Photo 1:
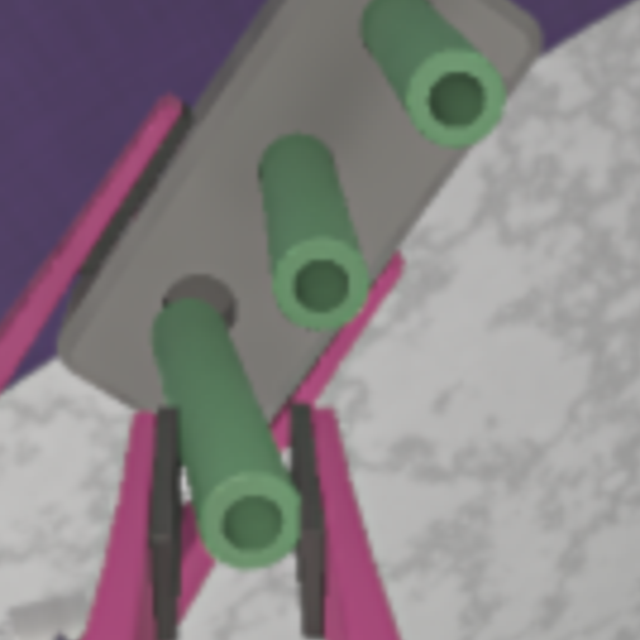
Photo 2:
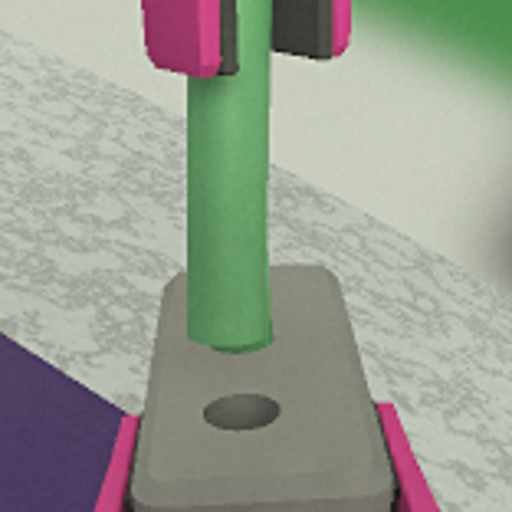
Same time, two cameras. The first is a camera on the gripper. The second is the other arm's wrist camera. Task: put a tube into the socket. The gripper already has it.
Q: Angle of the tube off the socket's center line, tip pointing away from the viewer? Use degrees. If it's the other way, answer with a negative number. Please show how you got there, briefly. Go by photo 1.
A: Tip at [188, 336]
50 mm back along its center line: [239, 486]
If it were straight, that would be at [180, 511]
The difference has a component of 25.0 px toward the viewer
At about 8.8 px/mm, that's 25.0 / 8.8 = 2.8 mm
Its tail end leans asin(2.8 / 50) = 3° that way, so its tip points away from the viewer
Answer: 3
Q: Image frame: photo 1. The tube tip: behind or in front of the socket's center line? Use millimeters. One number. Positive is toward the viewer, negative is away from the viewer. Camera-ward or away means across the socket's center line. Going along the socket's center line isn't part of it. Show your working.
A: Photo 1: tip at [188, 336], socket at [199, 310]
Photo 2: tip at [225, 334], socket at [241, 411]
Let g be the gap along the axis, d the offset away from photo 1's camera, and s the offset to the right in photo 1
s ≈ -1.4 mm
In photo 1 it looks 3.4 mm out along the axis: 0.34 g + 0.94 d + 0.01 s = 3.4
In photo 2 it looks 10.3 mm out along the axis: 0.88 g - 0.41 d + 0.24 s = 10.3
Solving: g = 11.8 mm, d = -0.6 mm
Answer: 0.6
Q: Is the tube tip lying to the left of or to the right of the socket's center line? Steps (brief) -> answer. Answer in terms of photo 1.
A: Tip at [188, 336], socket at [199, 310]
Gap along the axis ≈ 11.8 mm
Pushed straight in, it lands at [189, 306]
Its miss has a component of 9.8 px to the left
Scale that way ≈ 7.08 px/mm
Offset = 9.8 / 7.08 = 1.4 mm
Answer: left
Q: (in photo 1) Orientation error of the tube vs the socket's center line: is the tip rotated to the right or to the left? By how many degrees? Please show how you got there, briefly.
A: Tip at [188, 336]
50 mm back along its center line: [239, 486]
If it were straight, that would be at [180, 511]
The difference has a component of 58.2 px to the right
At about 9.81 px/mm, that's 58.2 / 9.81 = 5.9 mm
Its tail end leans asin(5.9 / 50) = 7° that way, so its tip points to the left
Answer: left, 7°
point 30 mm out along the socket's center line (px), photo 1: [197, 394]
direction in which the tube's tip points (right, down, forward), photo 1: [-0.14, -0.37, 0.92]
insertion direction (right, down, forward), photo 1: [-0.02, -0.42, 0.91]
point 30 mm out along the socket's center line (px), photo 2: [228, 200]
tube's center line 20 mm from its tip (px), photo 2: [227, 183]
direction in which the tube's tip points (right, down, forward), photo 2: [-0.02, 0.92, 0.40]
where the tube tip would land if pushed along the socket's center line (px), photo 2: [231, 413]
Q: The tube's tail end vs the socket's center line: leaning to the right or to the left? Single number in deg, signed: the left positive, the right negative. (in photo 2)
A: -4
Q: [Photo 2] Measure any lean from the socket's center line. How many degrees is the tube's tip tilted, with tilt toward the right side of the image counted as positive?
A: -4°
